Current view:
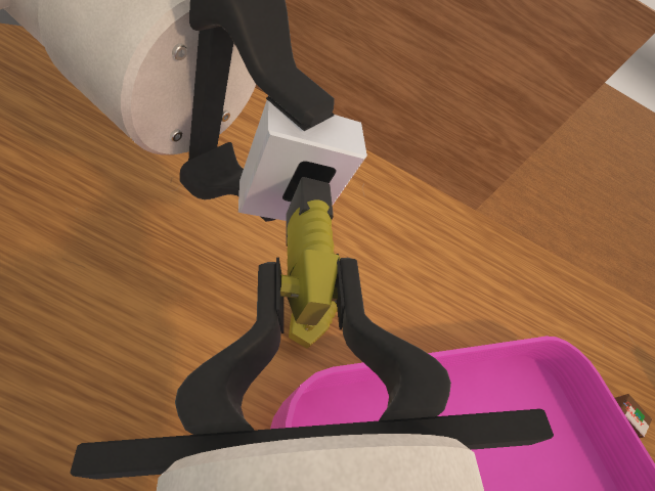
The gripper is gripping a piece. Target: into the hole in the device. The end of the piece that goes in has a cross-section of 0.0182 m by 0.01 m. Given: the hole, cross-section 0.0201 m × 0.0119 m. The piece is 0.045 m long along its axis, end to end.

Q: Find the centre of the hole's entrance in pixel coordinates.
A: (308, 185)

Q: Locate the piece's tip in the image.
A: (307, 198)

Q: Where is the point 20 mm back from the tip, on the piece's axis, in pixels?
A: (309, 243)

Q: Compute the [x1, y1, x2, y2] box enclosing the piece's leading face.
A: [286, 176, 329, 218]

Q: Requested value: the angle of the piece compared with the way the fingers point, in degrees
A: 4°

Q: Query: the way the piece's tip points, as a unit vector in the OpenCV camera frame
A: [-0.06, -0.78, 0.62]

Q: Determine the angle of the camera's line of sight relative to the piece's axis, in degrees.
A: 43°

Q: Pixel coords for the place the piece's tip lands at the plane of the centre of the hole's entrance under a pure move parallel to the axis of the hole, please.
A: (306, 190)

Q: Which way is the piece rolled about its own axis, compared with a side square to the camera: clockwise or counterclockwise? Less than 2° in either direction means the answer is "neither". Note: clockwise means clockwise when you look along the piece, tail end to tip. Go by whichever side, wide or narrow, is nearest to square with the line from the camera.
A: clockwise

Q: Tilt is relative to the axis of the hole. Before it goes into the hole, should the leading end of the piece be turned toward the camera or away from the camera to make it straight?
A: toward

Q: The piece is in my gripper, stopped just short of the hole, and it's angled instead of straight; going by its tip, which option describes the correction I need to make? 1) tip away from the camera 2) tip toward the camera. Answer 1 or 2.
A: 2

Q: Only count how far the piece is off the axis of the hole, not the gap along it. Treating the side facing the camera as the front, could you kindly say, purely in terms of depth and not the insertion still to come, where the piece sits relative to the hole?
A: Behind it

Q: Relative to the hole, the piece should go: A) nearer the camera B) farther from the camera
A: A

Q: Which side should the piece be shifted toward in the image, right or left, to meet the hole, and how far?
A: Right, 0.6 mm

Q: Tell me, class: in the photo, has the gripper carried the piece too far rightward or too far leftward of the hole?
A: It has carried it too far leftward.

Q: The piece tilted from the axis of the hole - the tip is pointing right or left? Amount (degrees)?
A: right, 1°

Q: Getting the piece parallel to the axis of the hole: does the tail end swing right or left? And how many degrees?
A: right, 1°

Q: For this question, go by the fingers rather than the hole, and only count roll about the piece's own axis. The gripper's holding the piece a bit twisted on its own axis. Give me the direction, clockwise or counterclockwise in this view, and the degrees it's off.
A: Clockwise, 21°

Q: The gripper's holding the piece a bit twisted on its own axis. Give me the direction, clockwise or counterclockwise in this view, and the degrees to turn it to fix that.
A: Counterclockwise, 21°

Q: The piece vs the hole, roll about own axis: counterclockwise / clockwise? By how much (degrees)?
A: counterclockwise, 2°
